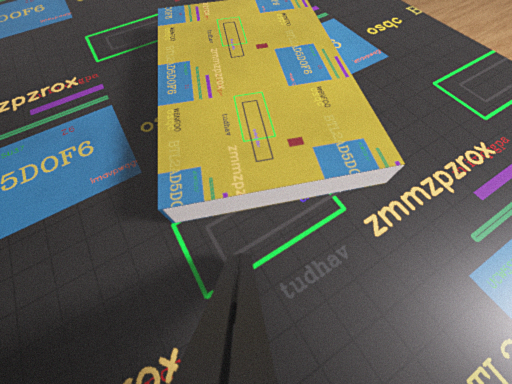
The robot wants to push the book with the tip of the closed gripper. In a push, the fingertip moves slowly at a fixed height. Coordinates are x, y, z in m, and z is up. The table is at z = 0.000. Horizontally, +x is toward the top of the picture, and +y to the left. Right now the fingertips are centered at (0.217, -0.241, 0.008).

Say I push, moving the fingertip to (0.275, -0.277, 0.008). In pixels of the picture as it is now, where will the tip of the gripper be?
(300, 167)

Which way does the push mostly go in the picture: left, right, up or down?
up

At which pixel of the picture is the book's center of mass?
(252, 81)

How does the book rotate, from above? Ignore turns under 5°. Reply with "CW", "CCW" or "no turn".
CCW

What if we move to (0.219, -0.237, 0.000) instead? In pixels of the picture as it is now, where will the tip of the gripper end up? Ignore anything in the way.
(235, 260)

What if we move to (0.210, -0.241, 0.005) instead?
(240, 276)
